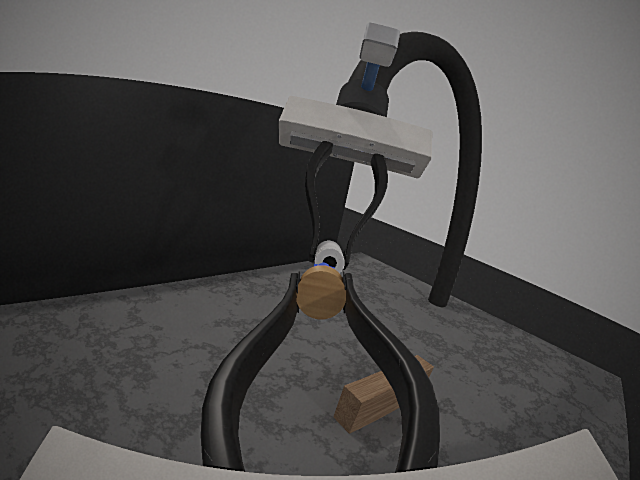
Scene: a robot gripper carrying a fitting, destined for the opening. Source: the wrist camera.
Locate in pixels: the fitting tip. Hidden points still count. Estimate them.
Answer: [323, 269]
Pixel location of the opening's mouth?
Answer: [329, 263]
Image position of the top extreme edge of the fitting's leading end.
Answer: [323, 262]
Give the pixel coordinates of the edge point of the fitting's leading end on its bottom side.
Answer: [323, 275]
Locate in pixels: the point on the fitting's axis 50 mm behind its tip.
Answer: [321, 287]
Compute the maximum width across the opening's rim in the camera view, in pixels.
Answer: 14 px
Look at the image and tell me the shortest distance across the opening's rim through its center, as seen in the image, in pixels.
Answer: 14 px
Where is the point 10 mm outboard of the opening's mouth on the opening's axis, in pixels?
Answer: [330, 265]
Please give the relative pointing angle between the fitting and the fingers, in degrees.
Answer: 15 deg
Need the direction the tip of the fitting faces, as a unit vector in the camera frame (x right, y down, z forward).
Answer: [0.03, -0.12, 0.99]
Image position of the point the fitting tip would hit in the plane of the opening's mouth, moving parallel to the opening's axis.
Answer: [323, 262]
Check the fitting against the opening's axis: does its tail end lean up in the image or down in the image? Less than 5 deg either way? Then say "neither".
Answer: neither
